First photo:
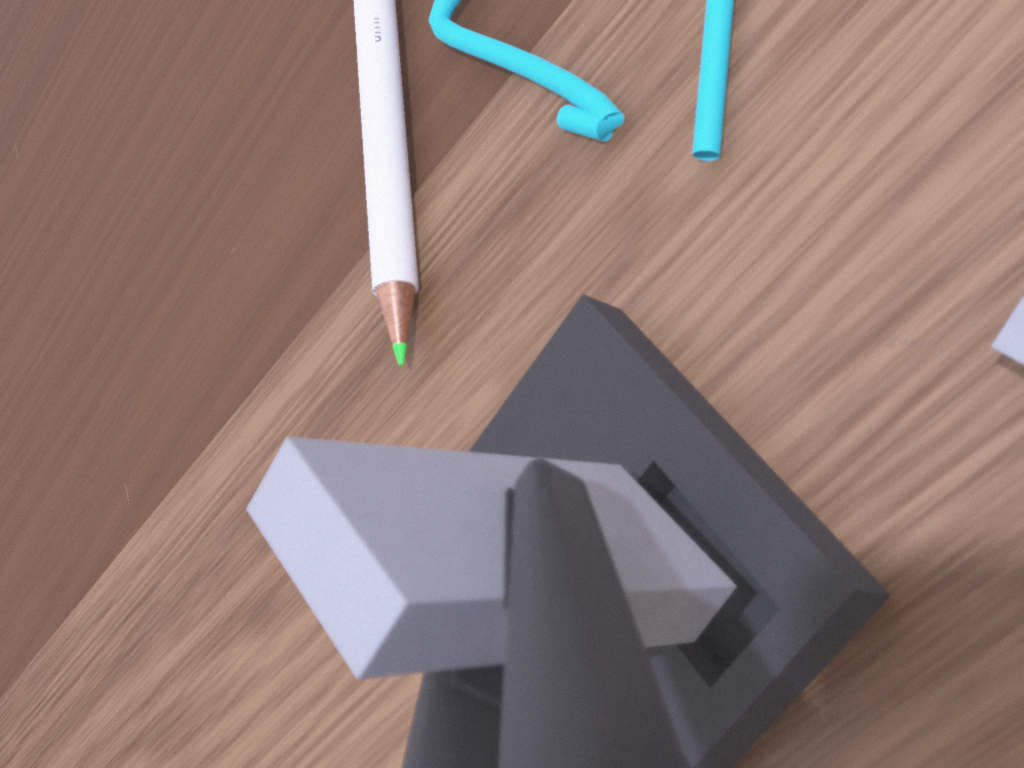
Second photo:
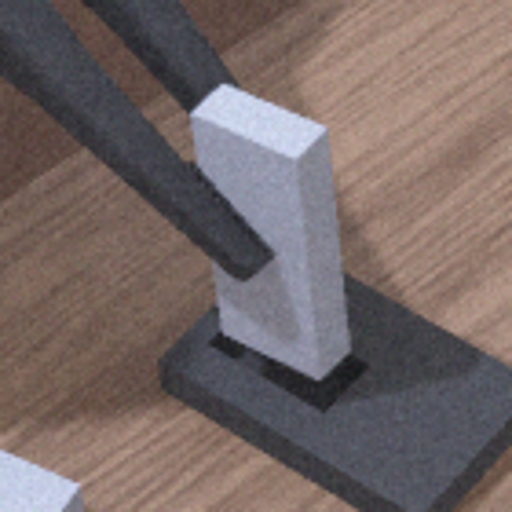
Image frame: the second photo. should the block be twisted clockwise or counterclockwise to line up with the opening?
clockwise
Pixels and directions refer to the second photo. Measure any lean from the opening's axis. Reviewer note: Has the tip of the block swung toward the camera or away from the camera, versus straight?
The tip has swung 5.8° toward the camera.
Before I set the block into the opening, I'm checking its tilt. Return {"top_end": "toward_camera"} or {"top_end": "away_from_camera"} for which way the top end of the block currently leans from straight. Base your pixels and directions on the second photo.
{"top_end": "away_from_camera"}
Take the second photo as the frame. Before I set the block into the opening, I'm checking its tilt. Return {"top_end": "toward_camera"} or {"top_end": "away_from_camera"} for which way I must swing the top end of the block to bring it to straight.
{"top_end": "toward_camera"}
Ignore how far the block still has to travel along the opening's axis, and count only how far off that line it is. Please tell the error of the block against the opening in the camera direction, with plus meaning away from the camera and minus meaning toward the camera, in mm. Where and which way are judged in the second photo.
-2.3 mm
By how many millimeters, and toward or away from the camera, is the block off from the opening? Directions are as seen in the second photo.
2.3 mm toward the camera.
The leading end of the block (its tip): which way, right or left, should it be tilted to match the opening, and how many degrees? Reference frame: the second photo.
Left, 2.3°
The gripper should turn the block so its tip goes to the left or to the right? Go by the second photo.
So the tip goes to the left.
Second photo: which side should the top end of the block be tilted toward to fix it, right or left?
right
